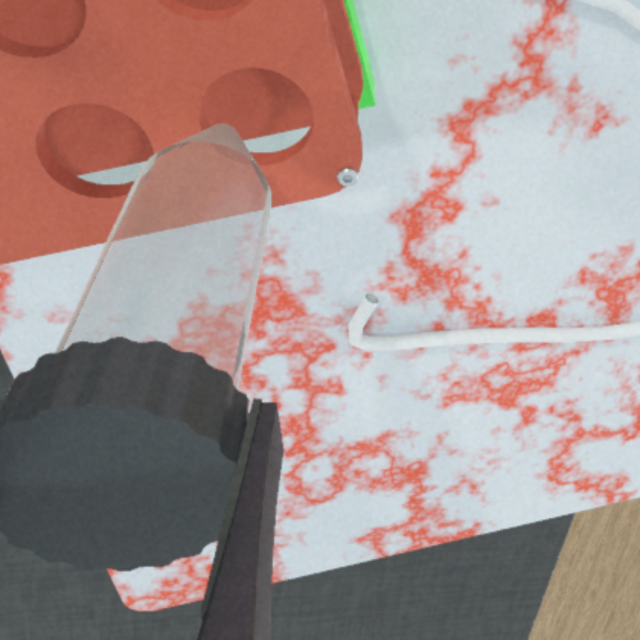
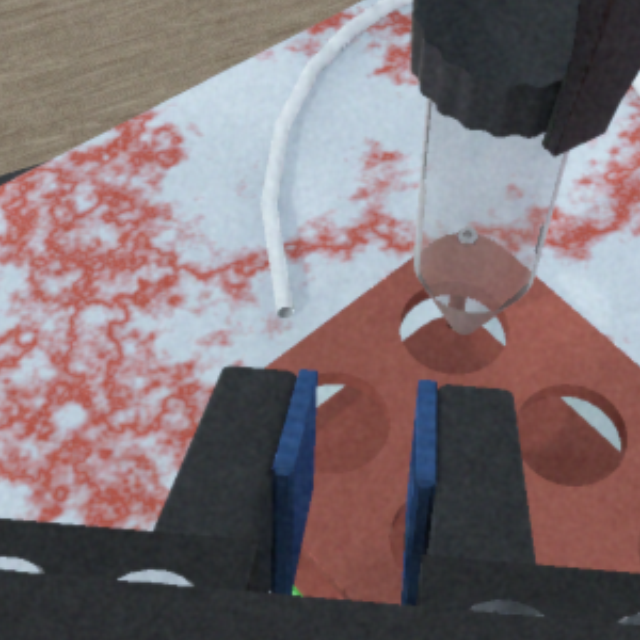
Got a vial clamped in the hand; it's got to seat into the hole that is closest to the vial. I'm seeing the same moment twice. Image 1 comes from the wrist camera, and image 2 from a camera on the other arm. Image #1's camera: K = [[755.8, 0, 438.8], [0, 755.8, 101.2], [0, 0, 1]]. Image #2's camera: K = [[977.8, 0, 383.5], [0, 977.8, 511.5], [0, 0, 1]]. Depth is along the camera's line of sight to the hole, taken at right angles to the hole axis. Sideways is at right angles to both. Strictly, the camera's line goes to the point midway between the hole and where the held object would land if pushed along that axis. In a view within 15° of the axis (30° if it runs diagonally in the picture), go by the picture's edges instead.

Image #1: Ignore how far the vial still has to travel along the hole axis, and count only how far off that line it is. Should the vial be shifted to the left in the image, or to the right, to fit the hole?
It should be shifted to the right.

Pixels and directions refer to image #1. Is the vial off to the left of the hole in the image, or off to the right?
It's off to the left.

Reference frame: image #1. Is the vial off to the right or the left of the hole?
It's off to the left.
